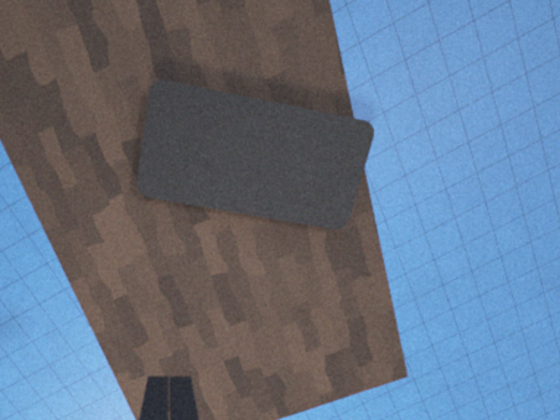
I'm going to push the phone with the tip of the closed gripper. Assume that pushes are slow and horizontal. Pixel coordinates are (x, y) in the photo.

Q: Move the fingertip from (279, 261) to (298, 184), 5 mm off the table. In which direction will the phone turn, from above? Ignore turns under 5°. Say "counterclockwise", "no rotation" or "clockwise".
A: counterclockwise
